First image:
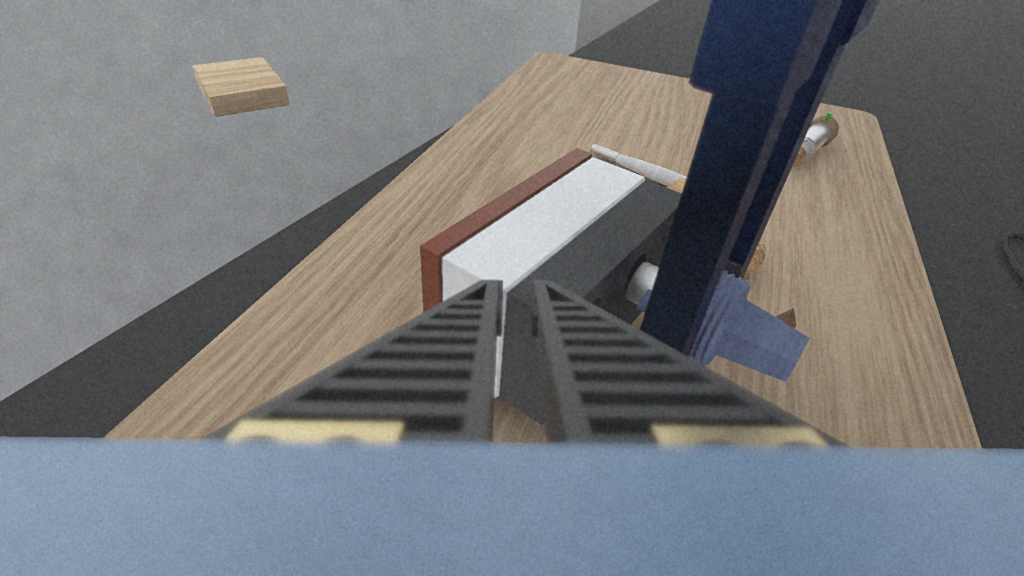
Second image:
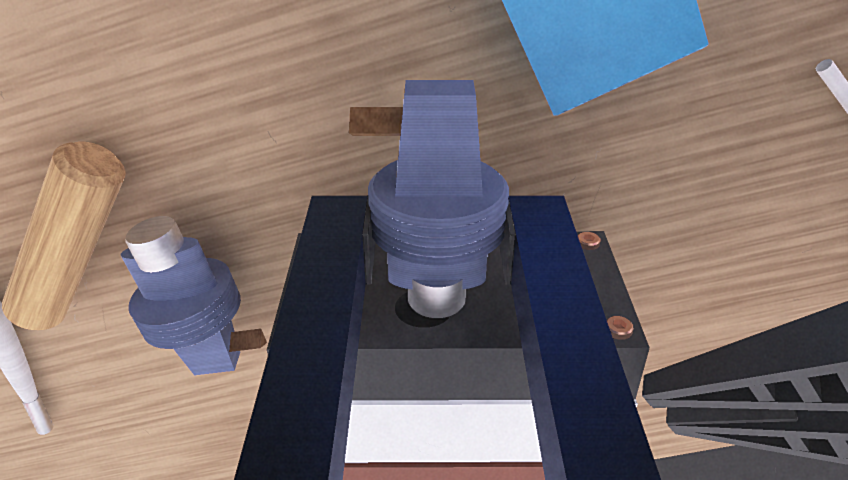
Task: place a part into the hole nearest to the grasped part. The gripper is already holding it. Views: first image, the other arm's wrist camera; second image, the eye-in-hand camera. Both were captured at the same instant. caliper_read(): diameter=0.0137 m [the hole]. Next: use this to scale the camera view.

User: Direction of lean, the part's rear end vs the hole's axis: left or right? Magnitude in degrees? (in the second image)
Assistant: 0°

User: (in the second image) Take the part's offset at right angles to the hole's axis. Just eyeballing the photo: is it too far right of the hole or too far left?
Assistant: It's too far right.

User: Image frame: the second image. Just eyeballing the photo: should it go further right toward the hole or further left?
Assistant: It should go further left.

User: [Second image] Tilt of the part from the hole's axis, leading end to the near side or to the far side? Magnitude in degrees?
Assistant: near side, 1°

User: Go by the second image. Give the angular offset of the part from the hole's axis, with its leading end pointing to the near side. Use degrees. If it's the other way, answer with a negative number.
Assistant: 1

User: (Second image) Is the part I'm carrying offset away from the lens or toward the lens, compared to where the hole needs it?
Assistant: It's offset away from the lens.
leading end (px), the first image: [636, 280]
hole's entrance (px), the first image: [636, 272]
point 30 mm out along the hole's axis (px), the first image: [724, 313]
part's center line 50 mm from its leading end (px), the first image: [791, 356]
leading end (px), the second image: [436, 299]
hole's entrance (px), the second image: [424, 307]
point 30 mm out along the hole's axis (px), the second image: [423, 198]
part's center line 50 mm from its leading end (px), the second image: [439, 96]
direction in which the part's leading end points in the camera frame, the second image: [0.00, 0.82, 0.57]
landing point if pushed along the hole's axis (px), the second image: [436, 305]
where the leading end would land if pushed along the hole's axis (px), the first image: [631, 278]
